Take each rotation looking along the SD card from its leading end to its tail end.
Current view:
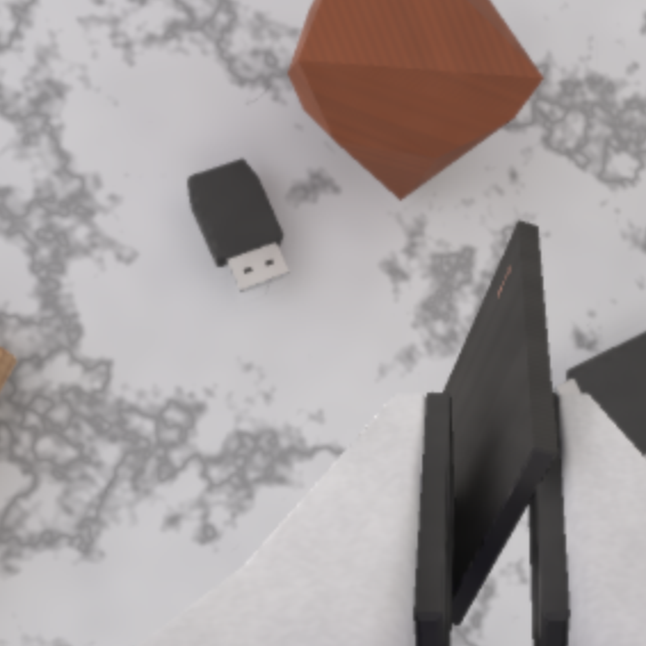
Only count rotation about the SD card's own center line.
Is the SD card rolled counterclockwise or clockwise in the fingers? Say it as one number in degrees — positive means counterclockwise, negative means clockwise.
20

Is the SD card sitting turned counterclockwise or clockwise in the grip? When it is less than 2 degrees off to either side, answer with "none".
counterclockwise
